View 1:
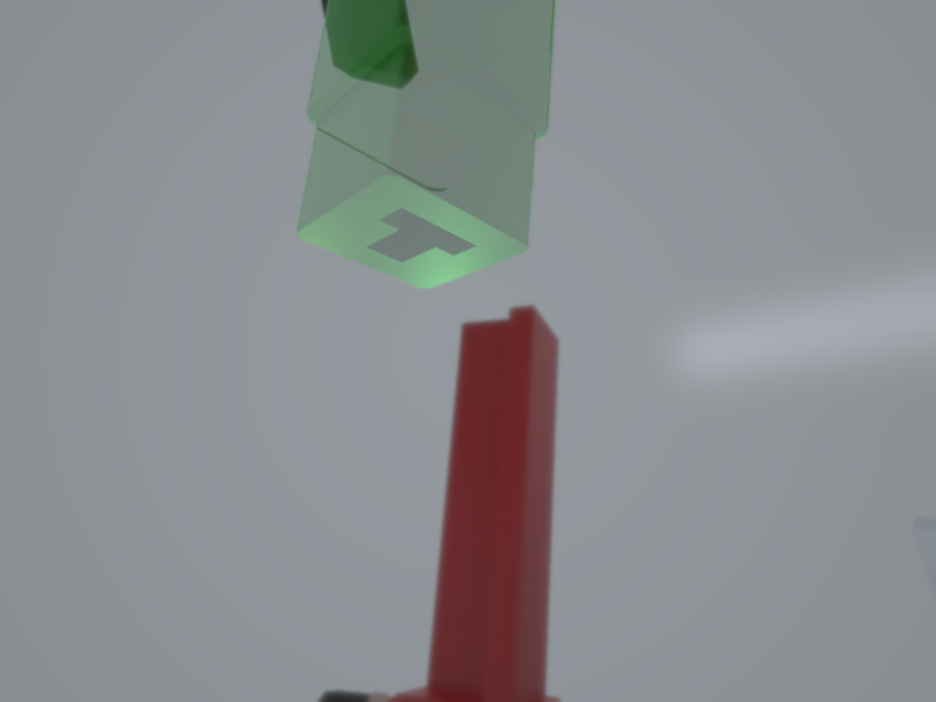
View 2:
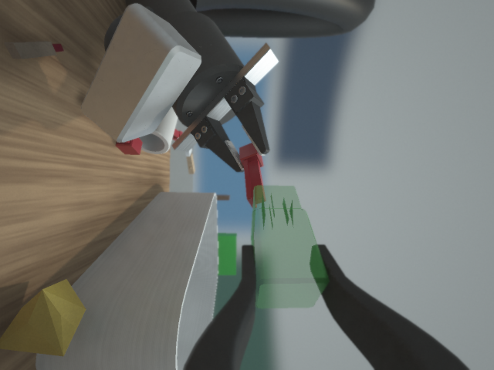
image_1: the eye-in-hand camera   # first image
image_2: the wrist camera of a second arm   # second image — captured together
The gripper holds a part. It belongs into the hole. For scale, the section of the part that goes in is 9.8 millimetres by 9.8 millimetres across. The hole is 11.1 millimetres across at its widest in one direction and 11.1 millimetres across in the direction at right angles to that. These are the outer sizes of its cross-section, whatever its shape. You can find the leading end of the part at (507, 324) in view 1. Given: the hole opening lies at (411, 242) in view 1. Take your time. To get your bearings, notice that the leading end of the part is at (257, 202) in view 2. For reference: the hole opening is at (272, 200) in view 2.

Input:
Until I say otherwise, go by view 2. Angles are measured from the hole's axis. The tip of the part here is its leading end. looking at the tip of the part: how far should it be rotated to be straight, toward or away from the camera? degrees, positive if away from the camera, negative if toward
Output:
-2.6°
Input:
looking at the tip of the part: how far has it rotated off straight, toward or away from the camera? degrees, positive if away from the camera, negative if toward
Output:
+2.6°
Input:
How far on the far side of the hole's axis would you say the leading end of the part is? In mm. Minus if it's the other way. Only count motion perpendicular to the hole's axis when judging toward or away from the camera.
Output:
8.8
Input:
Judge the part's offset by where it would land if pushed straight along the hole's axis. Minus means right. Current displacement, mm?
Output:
8.5 mm
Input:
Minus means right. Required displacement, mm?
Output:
-8.5 mm
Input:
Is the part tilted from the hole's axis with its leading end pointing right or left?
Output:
Right
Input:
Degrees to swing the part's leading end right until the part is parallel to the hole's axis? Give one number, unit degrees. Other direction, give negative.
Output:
-2.1
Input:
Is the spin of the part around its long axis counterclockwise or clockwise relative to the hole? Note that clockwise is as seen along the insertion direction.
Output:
Clockwise
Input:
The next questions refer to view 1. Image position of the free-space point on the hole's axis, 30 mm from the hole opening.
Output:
(378, 500)
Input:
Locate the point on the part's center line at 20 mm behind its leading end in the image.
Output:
(495, 499)
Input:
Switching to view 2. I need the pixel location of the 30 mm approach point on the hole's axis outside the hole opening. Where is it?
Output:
(267, 167)
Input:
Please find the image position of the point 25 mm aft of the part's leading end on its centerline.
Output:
(253, 175)
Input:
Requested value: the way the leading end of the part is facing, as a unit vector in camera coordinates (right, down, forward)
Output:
[0.06, 0.68, -0.74]
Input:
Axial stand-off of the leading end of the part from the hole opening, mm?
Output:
8.8 mm
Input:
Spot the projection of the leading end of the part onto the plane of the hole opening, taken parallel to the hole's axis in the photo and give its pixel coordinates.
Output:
(258, 213)
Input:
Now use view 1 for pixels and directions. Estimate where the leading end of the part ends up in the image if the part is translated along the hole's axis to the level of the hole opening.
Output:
(512, 256)
